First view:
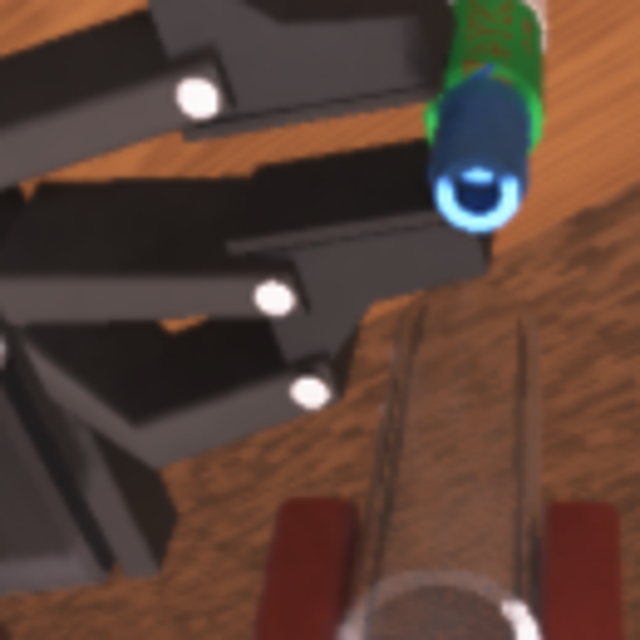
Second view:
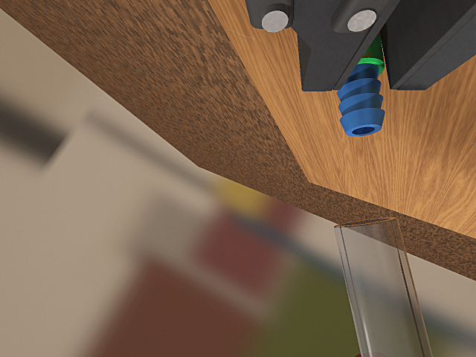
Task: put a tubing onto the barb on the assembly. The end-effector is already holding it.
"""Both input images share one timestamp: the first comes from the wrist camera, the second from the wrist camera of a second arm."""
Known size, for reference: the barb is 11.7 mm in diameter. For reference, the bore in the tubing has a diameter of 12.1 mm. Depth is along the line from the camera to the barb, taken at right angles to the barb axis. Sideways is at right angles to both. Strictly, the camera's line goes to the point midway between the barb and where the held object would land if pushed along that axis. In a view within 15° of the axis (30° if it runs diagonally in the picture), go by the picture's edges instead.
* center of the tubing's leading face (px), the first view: (468, 344)
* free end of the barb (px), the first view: (477, 194)
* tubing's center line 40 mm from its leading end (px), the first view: (448, 563)
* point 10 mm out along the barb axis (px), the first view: (474, 241)
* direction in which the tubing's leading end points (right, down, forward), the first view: [0.01, -0.57, 0.82]
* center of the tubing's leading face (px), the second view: (363, 221)
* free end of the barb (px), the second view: (363, 130)
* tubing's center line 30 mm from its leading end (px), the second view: (393, 346)
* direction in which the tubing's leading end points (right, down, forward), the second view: [-0.16, -0.97, 0.16]
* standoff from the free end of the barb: 25.1 mm
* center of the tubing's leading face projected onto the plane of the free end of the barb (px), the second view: (353, 130)
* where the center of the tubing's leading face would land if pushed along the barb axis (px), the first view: (477, 217)

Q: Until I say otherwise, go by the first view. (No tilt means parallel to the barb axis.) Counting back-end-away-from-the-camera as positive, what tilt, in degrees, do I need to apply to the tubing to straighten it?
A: 8.5 degrees

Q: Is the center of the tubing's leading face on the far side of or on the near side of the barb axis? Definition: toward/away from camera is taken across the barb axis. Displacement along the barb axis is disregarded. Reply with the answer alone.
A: far side

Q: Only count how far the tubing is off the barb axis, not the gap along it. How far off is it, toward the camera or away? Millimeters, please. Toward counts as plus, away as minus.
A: -3.0 mm

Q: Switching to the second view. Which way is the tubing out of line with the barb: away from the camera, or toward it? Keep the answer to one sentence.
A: It is out of line toward the camera.

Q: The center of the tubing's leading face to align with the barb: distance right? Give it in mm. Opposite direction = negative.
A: +2.3

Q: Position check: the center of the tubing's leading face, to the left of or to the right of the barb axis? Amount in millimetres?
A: left, 2.3 mm

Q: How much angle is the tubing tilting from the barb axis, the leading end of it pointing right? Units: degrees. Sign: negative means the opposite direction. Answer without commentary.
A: -6.3

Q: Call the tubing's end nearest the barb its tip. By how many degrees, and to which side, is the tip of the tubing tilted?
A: 6.3° to the left
